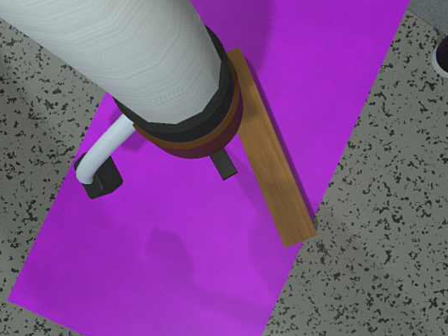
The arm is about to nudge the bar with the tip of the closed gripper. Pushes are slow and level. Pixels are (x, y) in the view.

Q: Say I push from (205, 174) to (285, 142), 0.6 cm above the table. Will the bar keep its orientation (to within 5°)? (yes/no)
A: no
